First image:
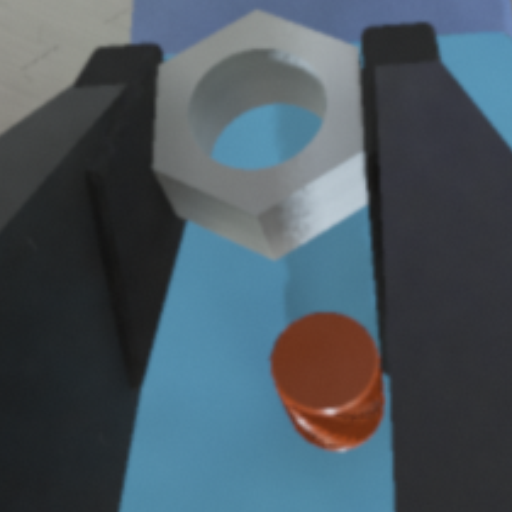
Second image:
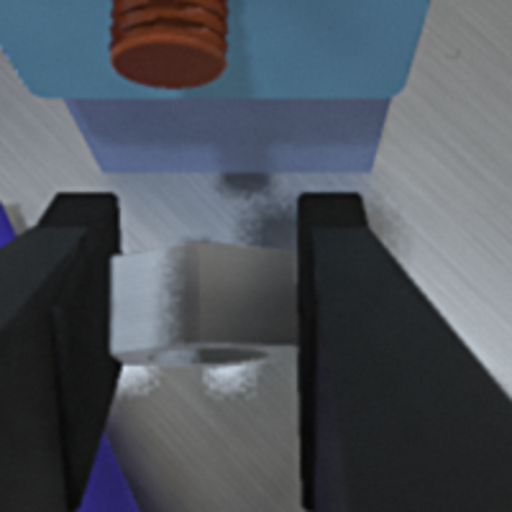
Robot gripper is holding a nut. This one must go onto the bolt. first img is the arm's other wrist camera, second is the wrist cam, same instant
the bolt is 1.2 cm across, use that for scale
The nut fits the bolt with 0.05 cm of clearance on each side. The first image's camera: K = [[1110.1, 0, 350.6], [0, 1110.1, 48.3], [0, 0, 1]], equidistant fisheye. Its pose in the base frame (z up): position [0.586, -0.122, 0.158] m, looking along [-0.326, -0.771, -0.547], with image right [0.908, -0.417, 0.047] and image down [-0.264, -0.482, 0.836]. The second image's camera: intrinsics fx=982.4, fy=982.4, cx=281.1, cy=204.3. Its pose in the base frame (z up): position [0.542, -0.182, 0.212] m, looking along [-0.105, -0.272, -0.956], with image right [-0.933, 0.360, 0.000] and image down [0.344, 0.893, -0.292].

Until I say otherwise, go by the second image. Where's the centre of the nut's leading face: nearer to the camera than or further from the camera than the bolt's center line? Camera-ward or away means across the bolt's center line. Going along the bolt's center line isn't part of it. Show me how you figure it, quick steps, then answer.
The second image: leading end at [207, 263], bolt at [168, 67]
The first image: leading end at [274, 159], bolt at [324, 361]
Let g be the gap along the axis, d the offset away from the second image's camera, and s the offset to the right in the second image
s ≈ 4.6 mm
In the second image it looks 21.2 mm out along the axis: 0.91 g + 0.42 d - 0.01 s = 21.2
In the first image it looks 20.5 mm out along the axis: 0.3 g + 0.9 d + 0.31 s = 20.5
Solving: g = 16.0 mm, d = 15.8 mm
Answer: further
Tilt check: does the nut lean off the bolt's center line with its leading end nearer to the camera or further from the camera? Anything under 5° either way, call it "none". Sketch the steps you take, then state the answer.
Leading end at [207, 263]
10 mm back along its center line: [208, 354]
If it were straight, that would be at [204, 354]
The difference has a component of 0.2 px further from the camera
At about 1.38 px/mm, that's 0.2 / 1.38 = 0.1 mm
Its back end leans asin(0.1 / 10) = 1° that way, so its leading end points nearer to the camera
Answer: none
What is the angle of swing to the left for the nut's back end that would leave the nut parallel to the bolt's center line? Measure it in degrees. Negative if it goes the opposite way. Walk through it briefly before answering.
Leading end at [207, 263]
10 mm back along its center line: [208, 354]
If it were straight, that would be at [204, 354]
The difference has a component of 3.5 px to the right
At about 9.35 px/mm, that's 3.5 / 9.35 = 0.4 mm
Its back end leans asin(0.4 / 10) = 2° that way, so its leading end points to the left
Answer: 2
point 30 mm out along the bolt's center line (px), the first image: [293, 254]
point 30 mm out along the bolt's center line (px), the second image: [156, 371]
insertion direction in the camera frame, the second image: [0.00, -0.96, 0.29]
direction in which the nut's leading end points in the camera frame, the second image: [-0.04, -0.96, 0.27]
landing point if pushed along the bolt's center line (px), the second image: [210, 126]
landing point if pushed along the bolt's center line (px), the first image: [291, 225]
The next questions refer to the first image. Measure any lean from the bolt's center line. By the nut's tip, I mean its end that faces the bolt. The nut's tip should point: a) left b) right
a
